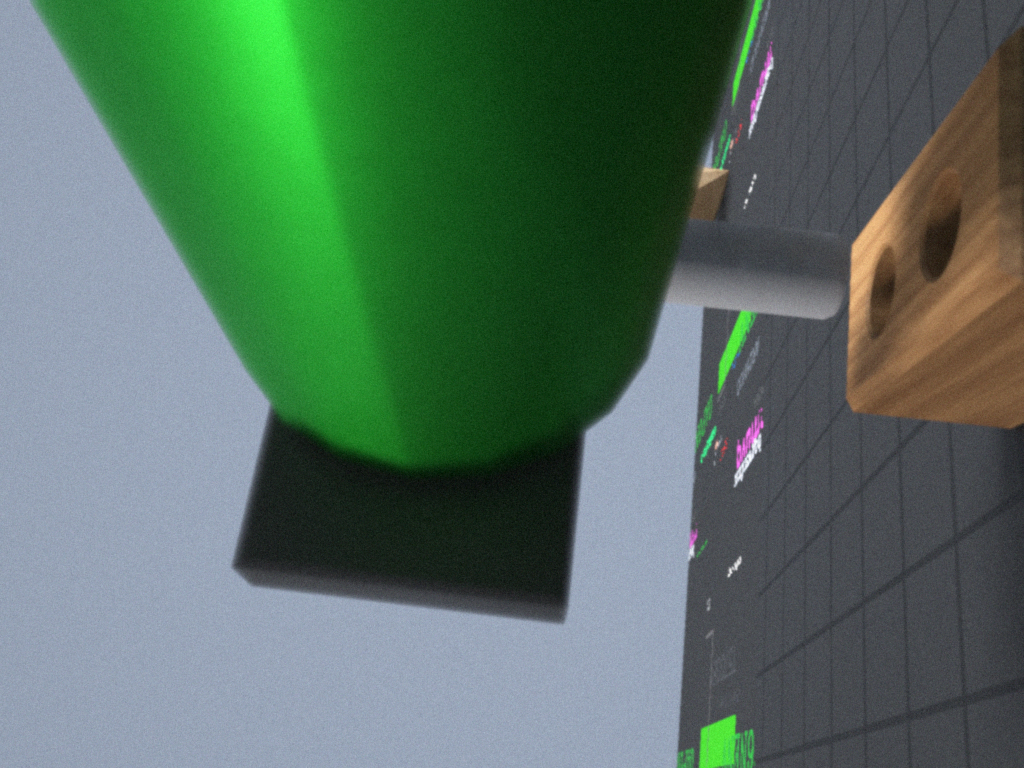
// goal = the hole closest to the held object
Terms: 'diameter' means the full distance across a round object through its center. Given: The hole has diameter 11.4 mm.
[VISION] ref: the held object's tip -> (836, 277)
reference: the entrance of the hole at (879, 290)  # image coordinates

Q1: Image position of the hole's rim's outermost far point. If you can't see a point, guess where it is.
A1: (867, 289)
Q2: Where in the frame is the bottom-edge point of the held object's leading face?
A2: (831, 315)
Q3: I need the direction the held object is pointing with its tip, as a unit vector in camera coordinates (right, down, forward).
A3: [0.99, 0.11, -0.05]
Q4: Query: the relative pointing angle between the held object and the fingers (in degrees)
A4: 90
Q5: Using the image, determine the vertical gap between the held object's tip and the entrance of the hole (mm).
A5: 6.2
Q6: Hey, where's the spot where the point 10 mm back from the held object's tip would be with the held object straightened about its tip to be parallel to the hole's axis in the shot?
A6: (755, 269)
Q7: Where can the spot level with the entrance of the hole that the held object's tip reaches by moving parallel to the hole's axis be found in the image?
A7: (887, 282)
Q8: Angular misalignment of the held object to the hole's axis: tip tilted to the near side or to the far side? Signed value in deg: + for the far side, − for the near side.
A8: 1
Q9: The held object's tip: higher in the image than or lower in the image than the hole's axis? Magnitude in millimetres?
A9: 1.2 mm higher
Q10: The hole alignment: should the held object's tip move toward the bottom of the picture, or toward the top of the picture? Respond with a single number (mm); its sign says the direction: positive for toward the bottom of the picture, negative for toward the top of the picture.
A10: 1.2
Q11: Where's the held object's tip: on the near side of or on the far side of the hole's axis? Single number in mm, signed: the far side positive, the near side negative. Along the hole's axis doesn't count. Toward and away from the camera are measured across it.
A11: -3.1
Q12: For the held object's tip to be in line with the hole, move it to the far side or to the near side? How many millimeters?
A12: 3.1 mm to the far side
